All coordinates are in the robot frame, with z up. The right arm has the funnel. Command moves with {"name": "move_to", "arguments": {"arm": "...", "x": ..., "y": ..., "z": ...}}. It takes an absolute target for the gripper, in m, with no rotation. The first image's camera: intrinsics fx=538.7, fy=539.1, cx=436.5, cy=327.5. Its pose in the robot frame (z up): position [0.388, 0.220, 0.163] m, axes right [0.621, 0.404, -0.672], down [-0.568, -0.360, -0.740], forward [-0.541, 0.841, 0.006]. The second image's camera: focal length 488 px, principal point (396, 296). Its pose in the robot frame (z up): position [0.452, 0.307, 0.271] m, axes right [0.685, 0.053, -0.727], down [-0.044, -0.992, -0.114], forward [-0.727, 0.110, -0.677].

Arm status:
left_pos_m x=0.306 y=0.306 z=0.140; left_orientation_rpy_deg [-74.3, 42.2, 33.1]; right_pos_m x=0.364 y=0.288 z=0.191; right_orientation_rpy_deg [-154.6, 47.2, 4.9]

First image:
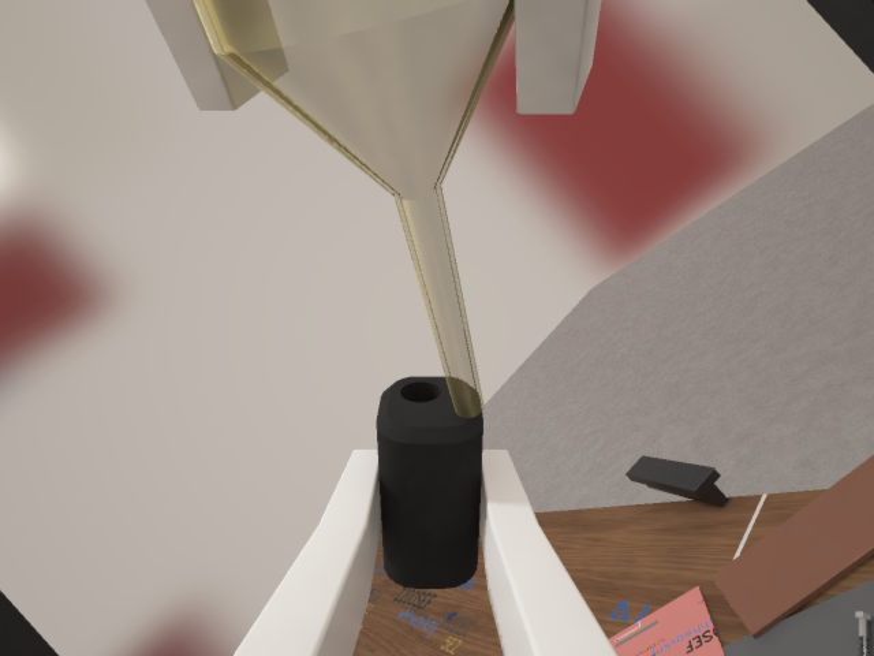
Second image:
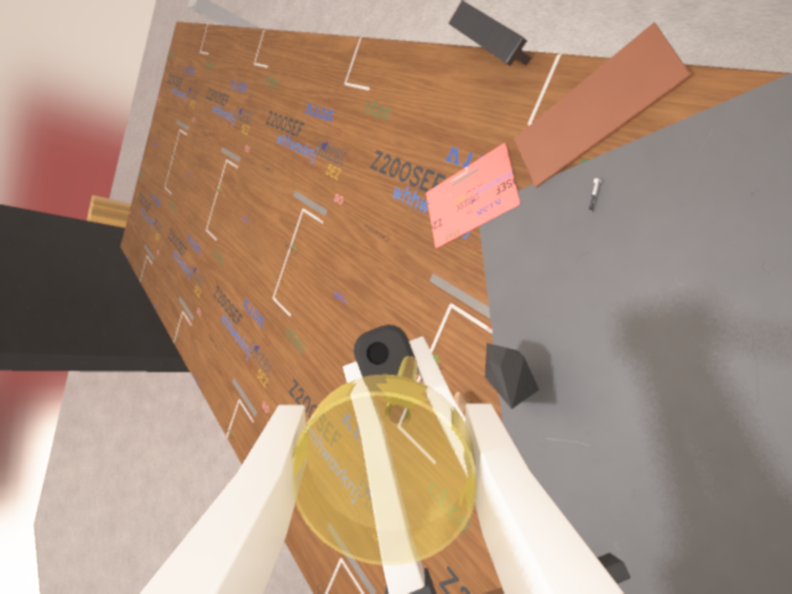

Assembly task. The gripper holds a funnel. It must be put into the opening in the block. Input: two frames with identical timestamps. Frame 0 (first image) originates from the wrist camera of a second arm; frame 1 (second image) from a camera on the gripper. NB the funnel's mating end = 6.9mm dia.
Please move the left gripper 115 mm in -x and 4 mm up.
{"name": "move_to", "arguments": {"arm": "left", "x": 0.191, "y": 0.306, "z": 0.144}}
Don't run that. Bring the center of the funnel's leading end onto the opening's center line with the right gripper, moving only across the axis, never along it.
{"name": "move_to", "arguments": {"arm": "right", "x": 0.356, "y": 0.291, "z": 0.200}}
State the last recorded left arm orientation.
[-74.3, 42.2, 33.1]
